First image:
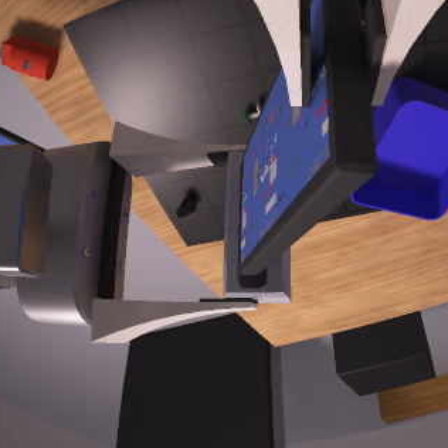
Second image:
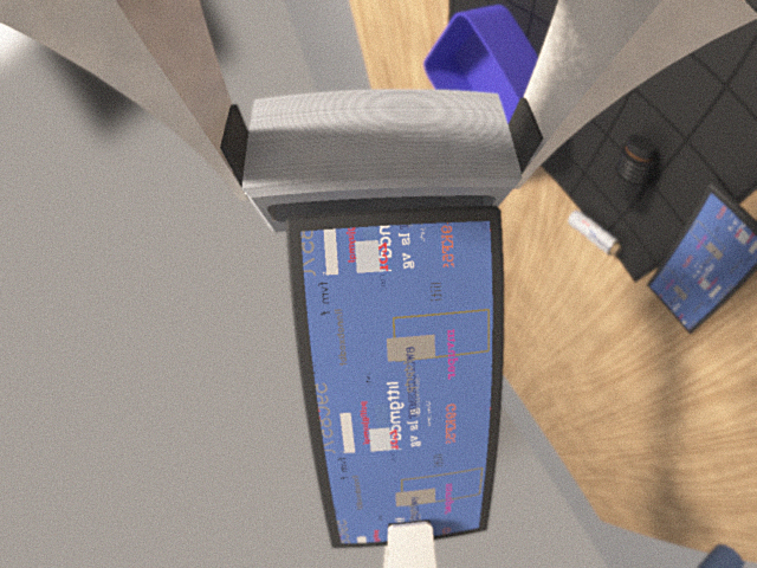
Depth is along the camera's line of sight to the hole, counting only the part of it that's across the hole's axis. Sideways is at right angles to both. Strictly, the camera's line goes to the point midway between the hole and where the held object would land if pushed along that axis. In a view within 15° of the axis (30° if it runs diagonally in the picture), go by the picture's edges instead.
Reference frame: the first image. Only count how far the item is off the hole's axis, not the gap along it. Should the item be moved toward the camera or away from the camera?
toward the camera
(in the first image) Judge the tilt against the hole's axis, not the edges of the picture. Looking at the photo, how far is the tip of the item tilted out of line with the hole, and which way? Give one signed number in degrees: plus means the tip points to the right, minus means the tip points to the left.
-16.9°
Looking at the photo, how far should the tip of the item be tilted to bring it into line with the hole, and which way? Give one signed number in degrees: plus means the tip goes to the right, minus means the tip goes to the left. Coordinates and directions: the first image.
16.9°
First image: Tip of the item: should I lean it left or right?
Right.
